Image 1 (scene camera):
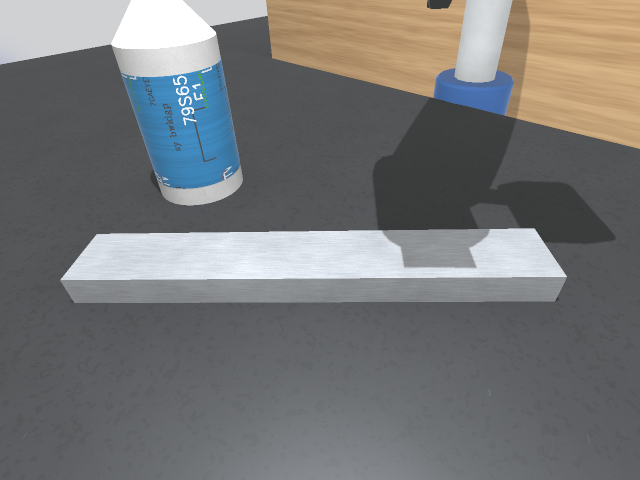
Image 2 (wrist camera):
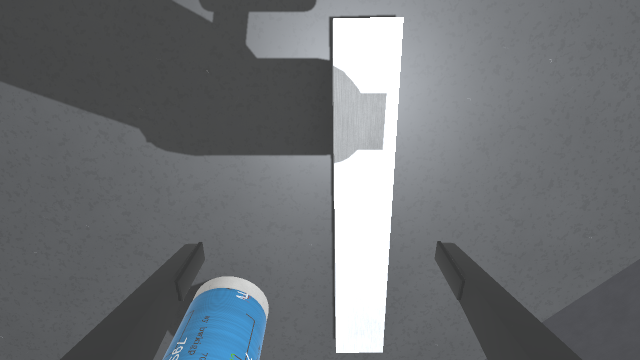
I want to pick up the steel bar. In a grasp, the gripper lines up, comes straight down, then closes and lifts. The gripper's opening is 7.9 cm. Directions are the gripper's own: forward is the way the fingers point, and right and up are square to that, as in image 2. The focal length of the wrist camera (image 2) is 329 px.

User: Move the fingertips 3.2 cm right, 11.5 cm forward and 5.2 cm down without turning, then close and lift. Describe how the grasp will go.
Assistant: The fingers miss it, and close on air.

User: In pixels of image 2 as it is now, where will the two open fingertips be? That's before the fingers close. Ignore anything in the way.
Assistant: (308, 221) and (417, 221)

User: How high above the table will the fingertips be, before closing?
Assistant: 2.5 cm

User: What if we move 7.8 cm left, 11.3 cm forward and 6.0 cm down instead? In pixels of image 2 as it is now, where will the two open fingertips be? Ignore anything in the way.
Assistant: (159, 232) and (267, 232)

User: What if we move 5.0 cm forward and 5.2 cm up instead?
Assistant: (226, 78) and (412, 78)

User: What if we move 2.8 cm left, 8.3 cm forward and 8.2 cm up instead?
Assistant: (180, 8) and (343, 8)

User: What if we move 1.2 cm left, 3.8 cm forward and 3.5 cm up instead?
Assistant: (195, 125) and (387, 125)

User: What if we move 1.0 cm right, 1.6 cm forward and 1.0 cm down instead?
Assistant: (245, 248) and (444, 247)

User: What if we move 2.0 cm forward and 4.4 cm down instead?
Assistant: (231, 308) and (408, 308)

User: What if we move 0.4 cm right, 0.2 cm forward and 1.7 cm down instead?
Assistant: (222, 286) and (438, 285)

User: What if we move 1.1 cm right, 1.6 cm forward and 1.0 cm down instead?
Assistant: (248, 249) and (446, 248)
